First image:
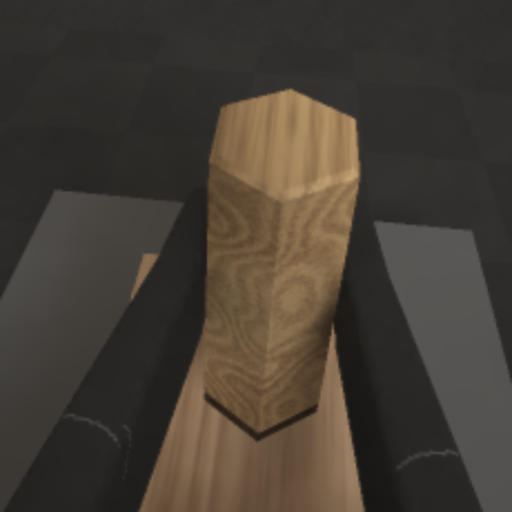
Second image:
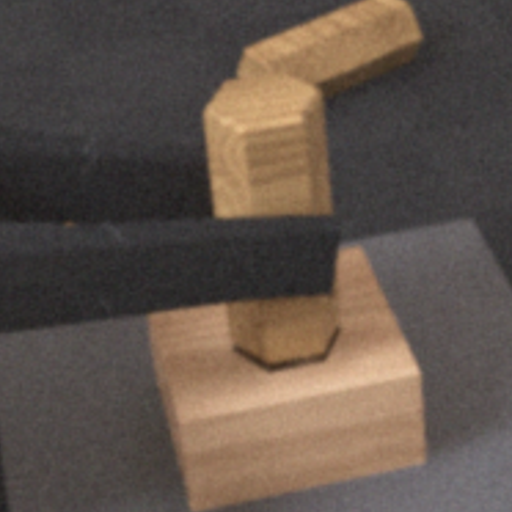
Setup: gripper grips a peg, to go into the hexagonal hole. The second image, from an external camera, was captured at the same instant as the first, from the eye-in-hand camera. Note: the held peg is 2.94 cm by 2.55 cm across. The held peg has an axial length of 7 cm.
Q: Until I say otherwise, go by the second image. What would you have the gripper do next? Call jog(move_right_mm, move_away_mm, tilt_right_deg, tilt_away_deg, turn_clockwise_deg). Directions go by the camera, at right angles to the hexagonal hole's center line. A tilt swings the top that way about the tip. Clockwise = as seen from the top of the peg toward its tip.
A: jog(0.1, 0.0, 0, 0, 0)
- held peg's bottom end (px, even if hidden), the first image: [263, 366]
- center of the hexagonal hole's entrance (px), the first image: [263, 371]
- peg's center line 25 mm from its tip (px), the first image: [270, 297]
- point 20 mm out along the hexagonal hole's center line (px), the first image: [268, 318]
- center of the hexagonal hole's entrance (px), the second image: [286, 338]
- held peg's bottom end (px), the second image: [285, 332]
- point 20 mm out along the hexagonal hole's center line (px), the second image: [280, 275]
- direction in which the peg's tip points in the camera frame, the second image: [0.08, 0.87, 0.48]
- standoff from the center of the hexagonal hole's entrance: 0.2 cm
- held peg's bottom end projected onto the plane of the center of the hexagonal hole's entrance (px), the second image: [286, 338]
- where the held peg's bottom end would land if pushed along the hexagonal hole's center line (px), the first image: [263, 372]
